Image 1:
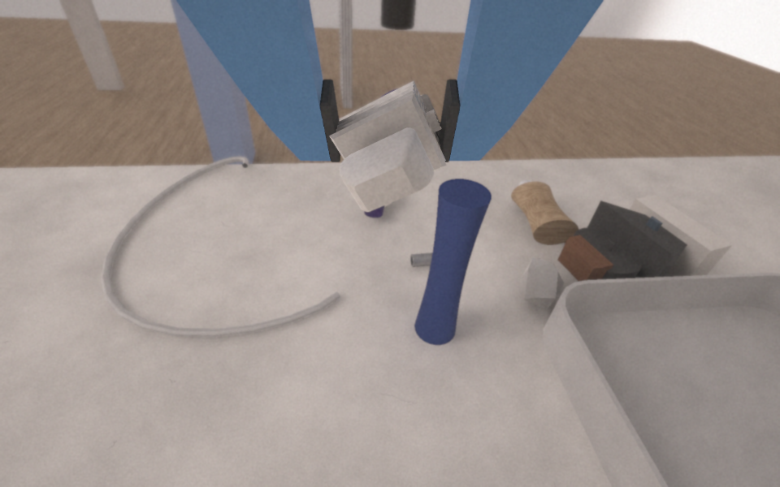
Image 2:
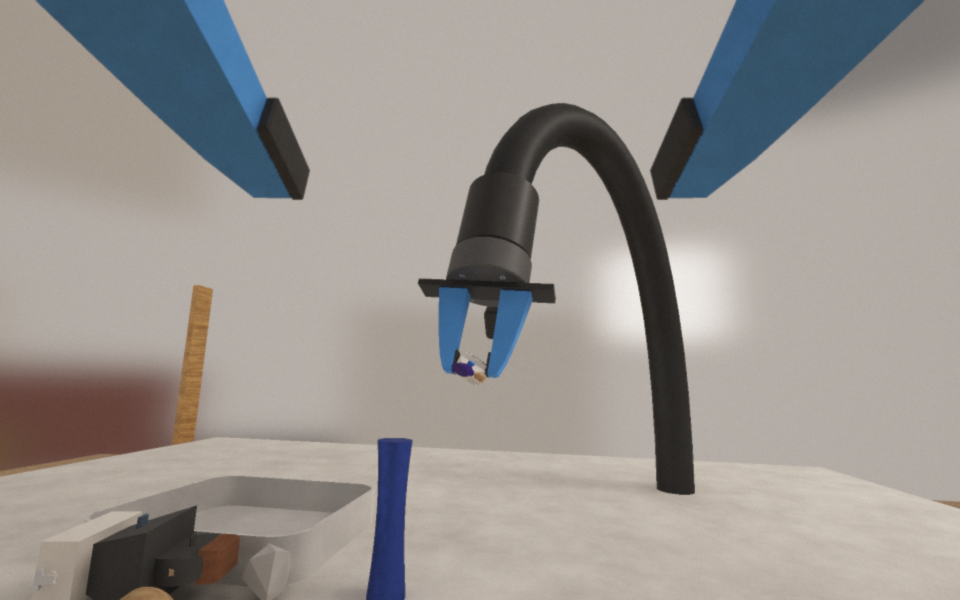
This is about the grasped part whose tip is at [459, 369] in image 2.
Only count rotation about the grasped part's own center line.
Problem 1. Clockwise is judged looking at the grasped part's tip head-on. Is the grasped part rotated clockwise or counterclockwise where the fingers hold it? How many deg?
Clockwise, 27°
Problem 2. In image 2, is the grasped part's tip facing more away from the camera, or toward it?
Toward
